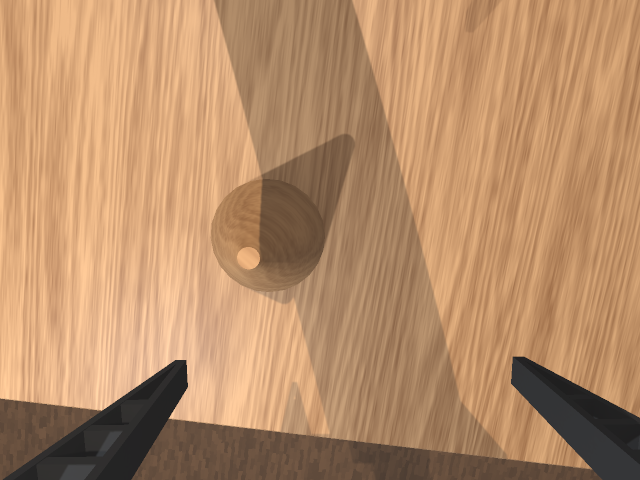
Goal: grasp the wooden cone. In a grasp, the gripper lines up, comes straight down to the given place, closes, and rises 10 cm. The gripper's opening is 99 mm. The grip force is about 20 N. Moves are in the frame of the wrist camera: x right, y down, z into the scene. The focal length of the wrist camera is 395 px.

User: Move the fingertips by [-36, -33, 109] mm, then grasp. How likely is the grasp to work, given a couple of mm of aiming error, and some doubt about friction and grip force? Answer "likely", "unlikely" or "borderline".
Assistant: likely

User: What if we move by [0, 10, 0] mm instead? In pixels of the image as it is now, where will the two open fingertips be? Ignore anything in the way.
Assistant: [187, 407] and [511, 404]

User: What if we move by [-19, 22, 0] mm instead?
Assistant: [124, 445] and [449, 441]

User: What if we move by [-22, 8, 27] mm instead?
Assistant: [152, 370] and [417, 368]

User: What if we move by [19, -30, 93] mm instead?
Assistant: [280, 259] and [463, 257]

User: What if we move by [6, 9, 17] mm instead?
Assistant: [219, 382] and [503, 379]

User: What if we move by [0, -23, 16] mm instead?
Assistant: [202, 291] and [490, 288]

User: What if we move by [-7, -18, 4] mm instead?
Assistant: [168, 312] and [483, 309]
